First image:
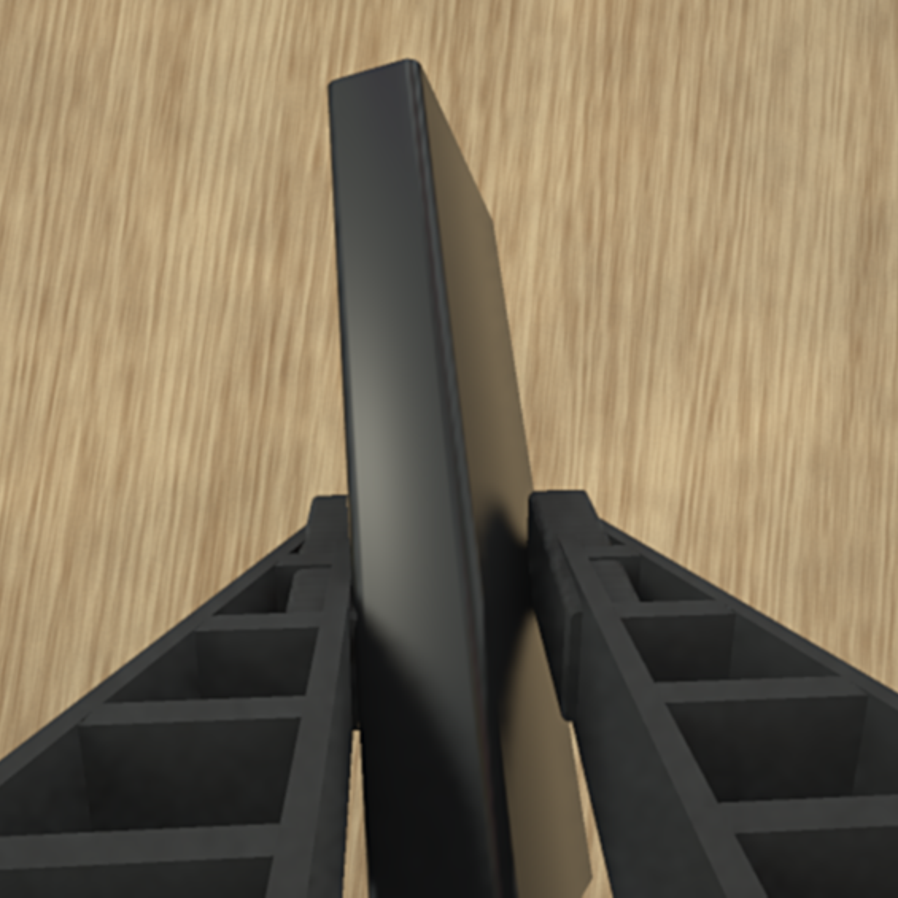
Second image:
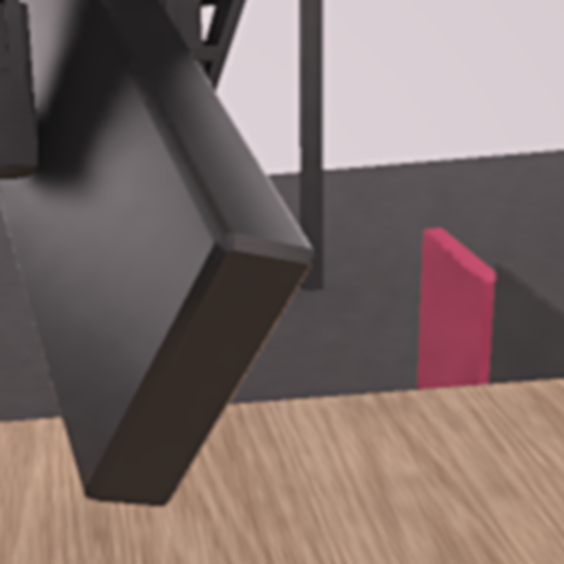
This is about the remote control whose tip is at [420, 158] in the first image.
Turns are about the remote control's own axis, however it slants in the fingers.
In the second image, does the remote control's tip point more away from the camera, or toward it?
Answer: Toward
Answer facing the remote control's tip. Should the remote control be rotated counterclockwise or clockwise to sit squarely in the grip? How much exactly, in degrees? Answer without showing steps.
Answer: Counterclockwise, 19°
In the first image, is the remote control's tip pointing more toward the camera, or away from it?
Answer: Away
